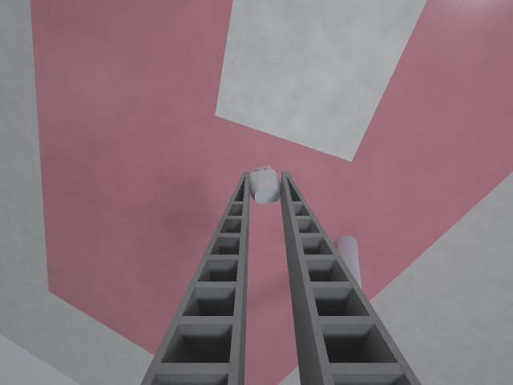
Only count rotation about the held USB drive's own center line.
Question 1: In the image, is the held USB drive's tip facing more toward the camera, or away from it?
Away
